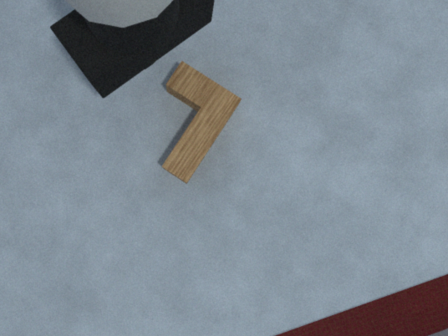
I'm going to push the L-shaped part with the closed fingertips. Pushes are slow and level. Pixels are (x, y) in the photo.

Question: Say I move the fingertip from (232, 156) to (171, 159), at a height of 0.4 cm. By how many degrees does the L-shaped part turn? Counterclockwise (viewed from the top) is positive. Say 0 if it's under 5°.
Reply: -31
